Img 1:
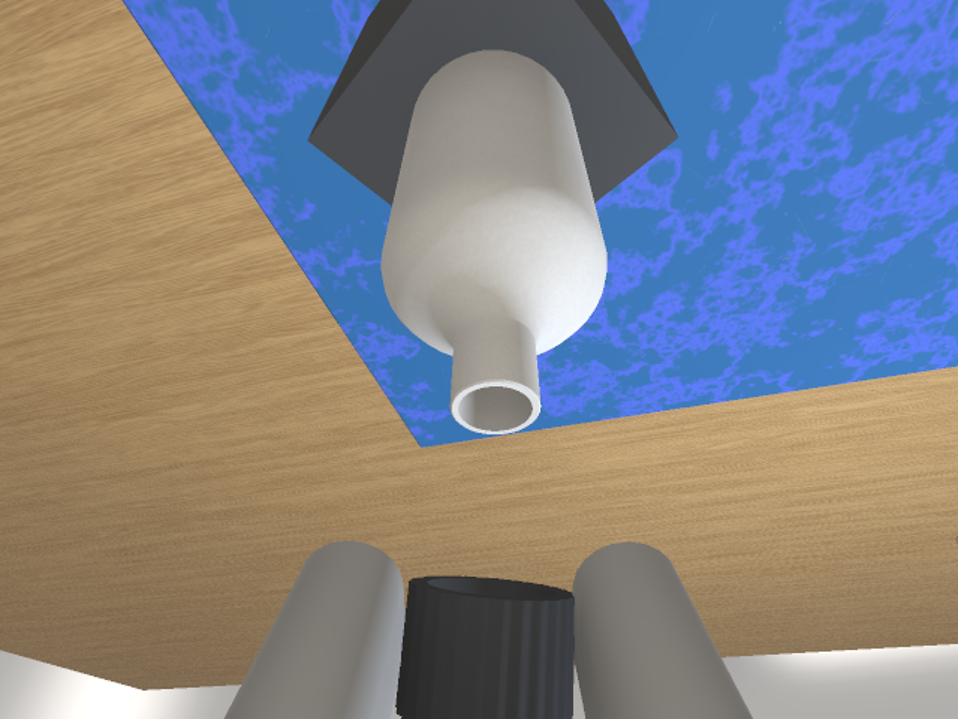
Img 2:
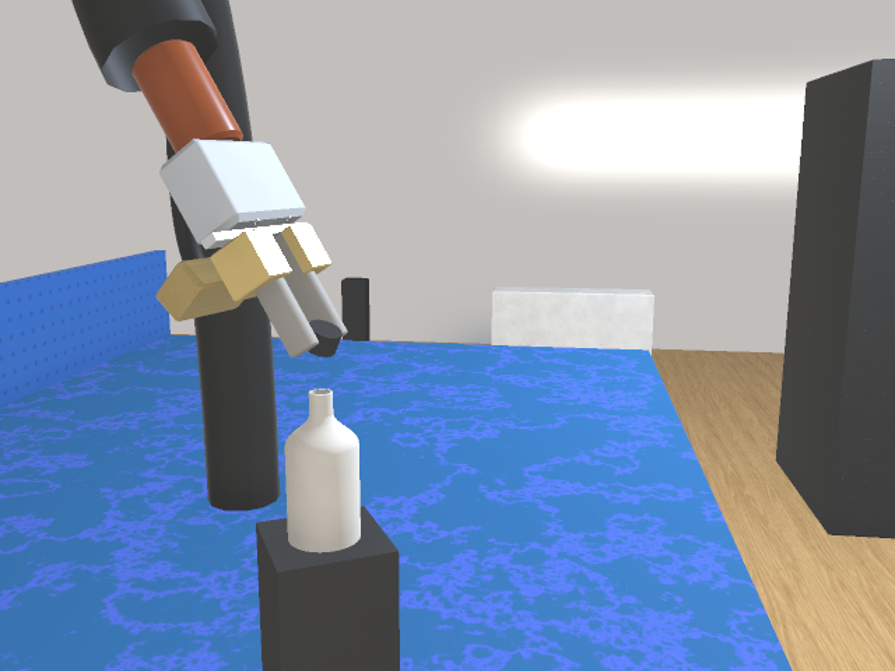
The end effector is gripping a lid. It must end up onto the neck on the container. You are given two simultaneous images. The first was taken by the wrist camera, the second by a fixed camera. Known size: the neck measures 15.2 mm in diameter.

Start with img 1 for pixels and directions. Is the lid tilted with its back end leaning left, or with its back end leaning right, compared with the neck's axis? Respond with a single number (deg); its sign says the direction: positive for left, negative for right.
5
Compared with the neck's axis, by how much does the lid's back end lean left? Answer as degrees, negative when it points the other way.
5
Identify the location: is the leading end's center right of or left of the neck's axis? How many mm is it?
0.7 mm left
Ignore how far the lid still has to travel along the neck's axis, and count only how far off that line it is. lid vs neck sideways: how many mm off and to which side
0.7 mm, left
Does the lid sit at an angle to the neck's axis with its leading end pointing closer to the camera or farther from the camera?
Closer
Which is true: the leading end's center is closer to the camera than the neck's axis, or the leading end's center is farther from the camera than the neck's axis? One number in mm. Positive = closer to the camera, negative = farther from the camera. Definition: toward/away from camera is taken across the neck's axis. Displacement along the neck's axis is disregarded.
0.0
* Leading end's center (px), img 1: (491, 586)
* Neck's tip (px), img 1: (495, 409)
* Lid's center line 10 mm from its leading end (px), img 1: (486, 672)
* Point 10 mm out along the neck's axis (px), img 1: (495, 462)
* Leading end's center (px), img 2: (318, 347)
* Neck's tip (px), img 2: (320, 391)
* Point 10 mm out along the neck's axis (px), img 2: (320, 376)
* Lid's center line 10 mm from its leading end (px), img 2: (323, 334)
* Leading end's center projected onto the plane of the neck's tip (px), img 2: (320, 392)
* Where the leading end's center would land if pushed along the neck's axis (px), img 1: (490, 409)
